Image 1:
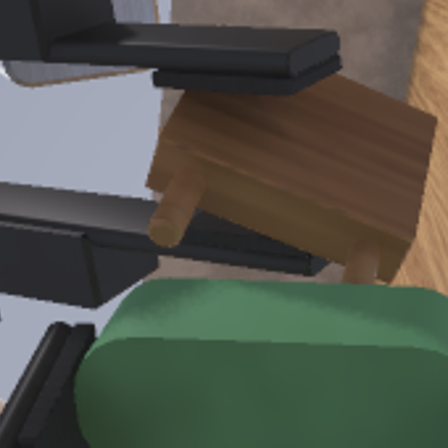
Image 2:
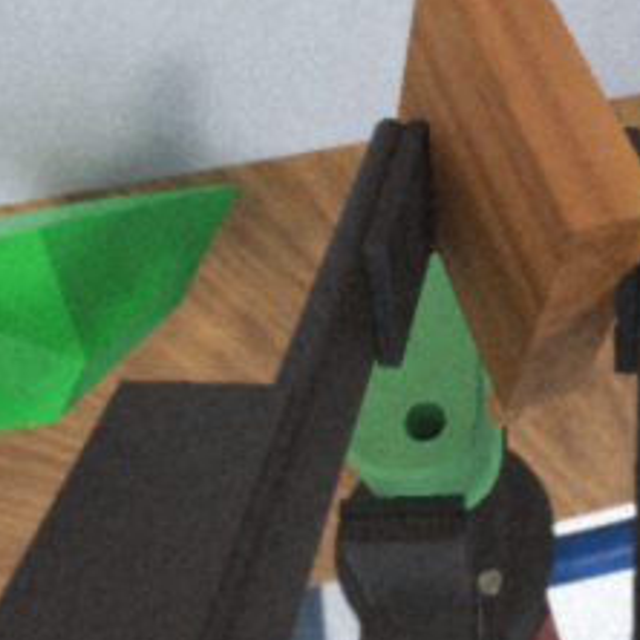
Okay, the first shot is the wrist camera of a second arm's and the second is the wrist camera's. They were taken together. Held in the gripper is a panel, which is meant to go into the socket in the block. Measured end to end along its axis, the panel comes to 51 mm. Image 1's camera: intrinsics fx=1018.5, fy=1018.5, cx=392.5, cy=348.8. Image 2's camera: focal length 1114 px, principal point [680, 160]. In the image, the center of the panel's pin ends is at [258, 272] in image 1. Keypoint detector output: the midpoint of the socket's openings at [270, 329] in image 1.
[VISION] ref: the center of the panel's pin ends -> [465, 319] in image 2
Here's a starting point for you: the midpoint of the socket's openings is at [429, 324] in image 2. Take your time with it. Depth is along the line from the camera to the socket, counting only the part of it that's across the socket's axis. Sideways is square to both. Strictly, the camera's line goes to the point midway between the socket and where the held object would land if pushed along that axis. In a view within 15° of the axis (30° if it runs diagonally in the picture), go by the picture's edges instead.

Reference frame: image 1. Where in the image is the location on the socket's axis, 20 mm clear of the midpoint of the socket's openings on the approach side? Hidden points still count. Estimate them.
[288, 273]
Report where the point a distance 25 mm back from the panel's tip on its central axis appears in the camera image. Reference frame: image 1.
[294, 173]
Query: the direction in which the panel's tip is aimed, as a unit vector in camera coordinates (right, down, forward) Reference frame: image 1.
[-0.13, 0.67, -0.73]
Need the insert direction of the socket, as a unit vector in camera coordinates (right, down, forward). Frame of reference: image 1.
[-0.02, 0.44, -0.90]
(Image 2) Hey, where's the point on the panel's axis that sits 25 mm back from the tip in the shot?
[496, 209]
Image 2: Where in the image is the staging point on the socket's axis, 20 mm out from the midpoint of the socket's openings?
[400, 256]
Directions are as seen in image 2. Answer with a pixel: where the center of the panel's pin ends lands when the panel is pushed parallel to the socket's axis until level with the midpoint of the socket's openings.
[471, 337]
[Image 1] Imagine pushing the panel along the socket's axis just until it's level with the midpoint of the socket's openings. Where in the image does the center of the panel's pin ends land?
[252, 289]
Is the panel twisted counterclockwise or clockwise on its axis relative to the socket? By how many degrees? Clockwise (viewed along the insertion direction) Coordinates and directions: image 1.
22° counterclockwise
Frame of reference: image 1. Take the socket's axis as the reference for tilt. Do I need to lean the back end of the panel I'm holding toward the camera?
No.
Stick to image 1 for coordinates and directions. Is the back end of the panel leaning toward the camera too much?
Yes
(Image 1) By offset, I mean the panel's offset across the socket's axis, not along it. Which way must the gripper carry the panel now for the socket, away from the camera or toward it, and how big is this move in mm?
Away from the camera, 4.8 mm.
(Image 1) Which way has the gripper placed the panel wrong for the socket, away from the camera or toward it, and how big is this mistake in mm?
Toward the camera, 4.8 mm.
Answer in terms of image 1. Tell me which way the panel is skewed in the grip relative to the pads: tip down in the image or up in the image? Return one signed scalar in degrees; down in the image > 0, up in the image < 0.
13
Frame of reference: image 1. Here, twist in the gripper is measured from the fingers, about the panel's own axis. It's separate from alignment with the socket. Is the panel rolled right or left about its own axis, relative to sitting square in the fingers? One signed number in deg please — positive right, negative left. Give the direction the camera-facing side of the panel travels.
27
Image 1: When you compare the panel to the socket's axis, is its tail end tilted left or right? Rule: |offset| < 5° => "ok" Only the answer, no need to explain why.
ok
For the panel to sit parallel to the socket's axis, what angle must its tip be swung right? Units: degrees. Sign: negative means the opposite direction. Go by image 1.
0
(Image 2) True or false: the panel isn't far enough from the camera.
True
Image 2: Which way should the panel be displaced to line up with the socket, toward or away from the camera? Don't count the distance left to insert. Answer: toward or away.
away
